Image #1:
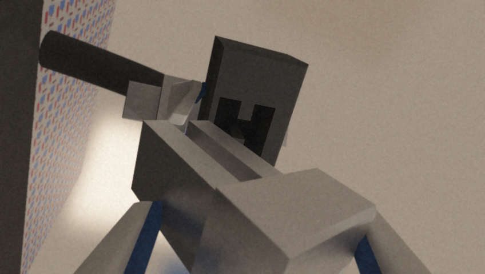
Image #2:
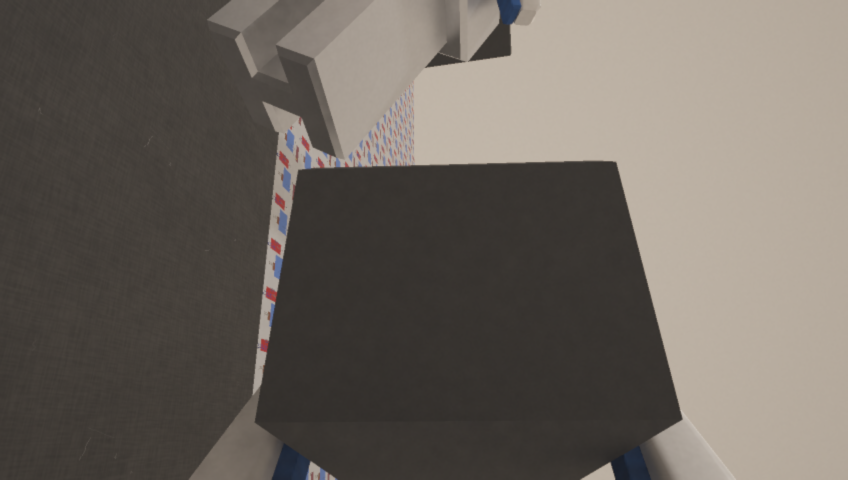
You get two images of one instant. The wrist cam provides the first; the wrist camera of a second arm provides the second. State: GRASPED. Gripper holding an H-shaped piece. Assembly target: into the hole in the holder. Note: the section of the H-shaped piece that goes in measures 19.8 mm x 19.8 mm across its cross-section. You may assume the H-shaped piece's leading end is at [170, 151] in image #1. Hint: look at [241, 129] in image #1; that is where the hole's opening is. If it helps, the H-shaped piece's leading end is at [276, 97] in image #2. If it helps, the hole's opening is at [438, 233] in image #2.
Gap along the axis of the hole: 24.4 mm
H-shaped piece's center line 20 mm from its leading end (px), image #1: [210, 191]
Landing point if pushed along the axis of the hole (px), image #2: [247, 231]

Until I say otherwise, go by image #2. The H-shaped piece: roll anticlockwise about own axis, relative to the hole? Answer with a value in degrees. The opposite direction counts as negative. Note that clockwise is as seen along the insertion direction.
-2

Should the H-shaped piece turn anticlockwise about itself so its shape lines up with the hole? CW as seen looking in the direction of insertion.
Yes

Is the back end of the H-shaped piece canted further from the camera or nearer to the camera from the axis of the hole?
Nearer

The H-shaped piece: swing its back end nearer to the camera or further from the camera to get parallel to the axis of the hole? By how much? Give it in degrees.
Further, 8°
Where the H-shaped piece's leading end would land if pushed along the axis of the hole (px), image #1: [174, 120]
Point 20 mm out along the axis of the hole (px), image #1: [251, 153]
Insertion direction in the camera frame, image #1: [-0.16, -0.40, 0.90]

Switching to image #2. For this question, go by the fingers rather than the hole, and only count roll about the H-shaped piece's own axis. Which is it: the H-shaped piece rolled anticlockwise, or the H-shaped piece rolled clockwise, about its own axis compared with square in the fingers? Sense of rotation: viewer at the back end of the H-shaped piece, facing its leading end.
Clockwise

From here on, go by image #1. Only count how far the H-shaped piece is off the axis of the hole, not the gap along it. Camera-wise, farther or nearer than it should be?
Nearer
